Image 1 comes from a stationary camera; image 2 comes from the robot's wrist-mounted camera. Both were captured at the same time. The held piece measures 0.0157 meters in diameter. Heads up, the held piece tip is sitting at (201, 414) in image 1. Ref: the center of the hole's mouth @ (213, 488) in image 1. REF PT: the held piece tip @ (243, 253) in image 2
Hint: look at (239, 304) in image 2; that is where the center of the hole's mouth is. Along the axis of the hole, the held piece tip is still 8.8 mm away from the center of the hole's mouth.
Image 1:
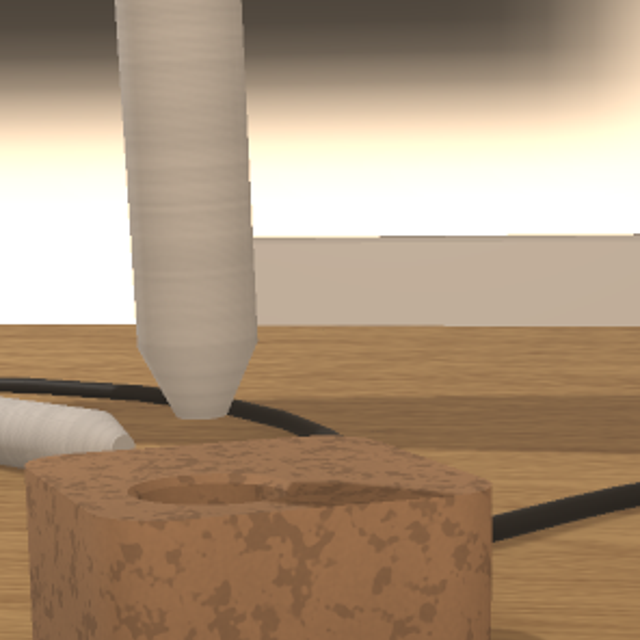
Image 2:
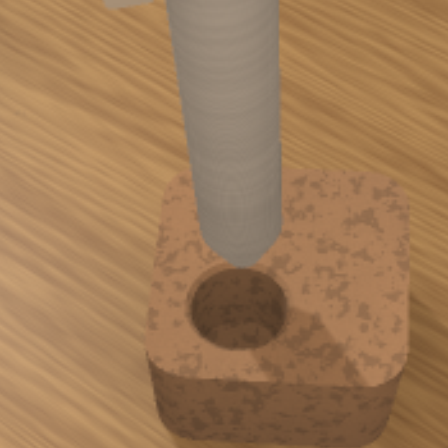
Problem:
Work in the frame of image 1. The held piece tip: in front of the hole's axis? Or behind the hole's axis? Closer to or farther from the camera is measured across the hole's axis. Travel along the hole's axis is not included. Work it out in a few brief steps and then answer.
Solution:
Image 1: lower end at (201, 414), hole at (213, 488)
Image 2: lower end at (243, 253), hole at (239, 304)
Let g be the gap along the axis, d the offset away from image 1's camera, and s the offset to the right in image 1
s ≈ -1.3 mm
In image 1 it looks 9.7 mm out along the axis: 0.98 g + 0.18 d = 9.7
In image 2 it looks 9.8 mm out along the axis: 0.58 g + 0.75 d - 0.32 s = 9.8
Solving: g = 8.9 mm, d = 5.7 mm
Answer: behind
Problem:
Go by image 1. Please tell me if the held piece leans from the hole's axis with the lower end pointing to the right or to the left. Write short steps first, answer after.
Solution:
Lower end at (201, 414)
50 mm back along its center line: (179, 18)
If it were straight, that would be at (191, 19)
The difference has a component of 11.8 px to the left
At about 8.02 px/mm, that's 11.8 / 8.02 = 1.5 mm
Its back end leans asin(1.5 / 50) = 2° that way, so its lower end points to the right
Answer: right
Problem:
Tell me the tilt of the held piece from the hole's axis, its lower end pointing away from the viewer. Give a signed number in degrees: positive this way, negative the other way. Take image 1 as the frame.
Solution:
+3
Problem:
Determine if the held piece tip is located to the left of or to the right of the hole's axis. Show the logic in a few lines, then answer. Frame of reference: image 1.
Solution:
Lower end at (201, 414), hole at (213, 488)
Gap along the axis ≈ 8.8 mm
Pushed straight in, it lands at (203, 481)
Its miss has a component of 9.7 px to the left
Scale that way ≈ 7.67 px/mm
Offset = 9.7 / 7.67 = 1.3 mm
Answer: left
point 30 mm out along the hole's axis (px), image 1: (207, 253)
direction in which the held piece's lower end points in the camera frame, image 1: [0.05, 0.97, 0.25]
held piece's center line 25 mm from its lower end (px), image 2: (236, 165)
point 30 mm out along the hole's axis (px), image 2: (237, 203)
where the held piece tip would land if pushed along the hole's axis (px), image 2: (243, 281)
